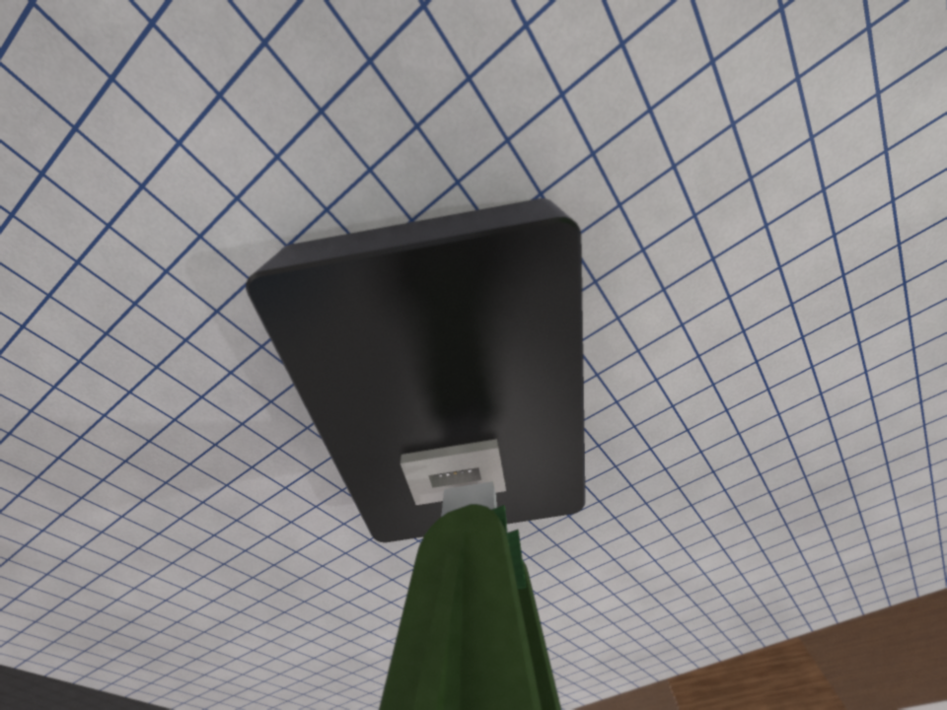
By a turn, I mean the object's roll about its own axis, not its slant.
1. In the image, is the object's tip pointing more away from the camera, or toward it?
Away
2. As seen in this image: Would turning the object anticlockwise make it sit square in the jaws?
Yes
